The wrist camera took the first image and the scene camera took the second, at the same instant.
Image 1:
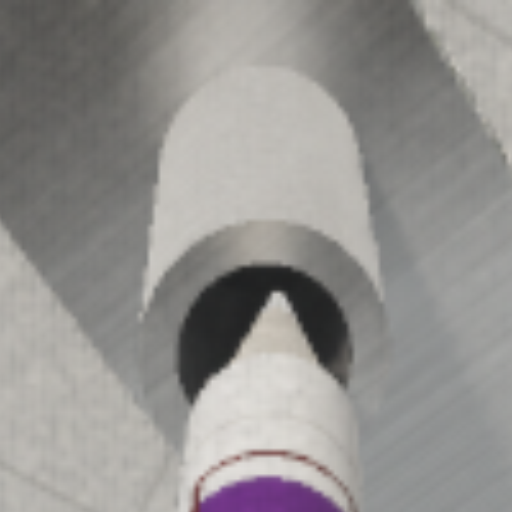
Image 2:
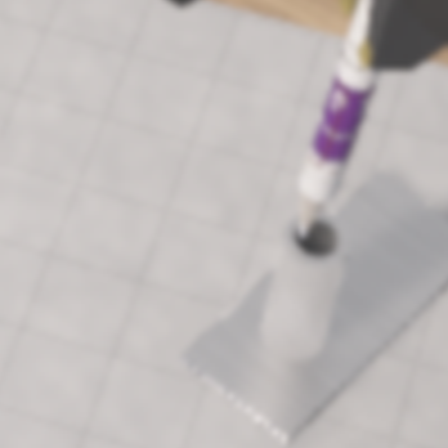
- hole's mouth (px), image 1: (264, 358)
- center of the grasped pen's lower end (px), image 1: (278, 300)
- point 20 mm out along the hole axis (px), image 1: (267, 476)
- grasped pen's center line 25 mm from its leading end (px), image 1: (271, 473)
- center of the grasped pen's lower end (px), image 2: (301, 235)
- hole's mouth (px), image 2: (316, 238)
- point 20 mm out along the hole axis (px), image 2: (328, 190)
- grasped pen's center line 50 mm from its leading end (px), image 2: (344, 111)
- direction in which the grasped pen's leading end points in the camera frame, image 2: [-0.11, 0.58, 0.81]
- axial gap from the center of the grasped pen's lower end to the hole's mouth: 1.2 mm
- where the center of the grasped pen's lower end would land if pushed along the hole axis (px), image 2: (300, 237)
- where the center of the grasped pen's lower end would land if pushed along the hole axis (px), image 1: (278, 294)
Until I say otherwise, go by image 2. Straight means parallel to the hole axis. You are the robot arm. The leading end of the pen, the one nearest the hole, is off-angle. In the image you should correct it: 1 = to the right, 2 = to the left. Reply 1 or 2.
1
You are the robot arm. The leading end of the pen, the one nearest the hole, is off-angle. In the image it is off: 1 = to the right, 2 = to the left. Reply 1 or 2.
2
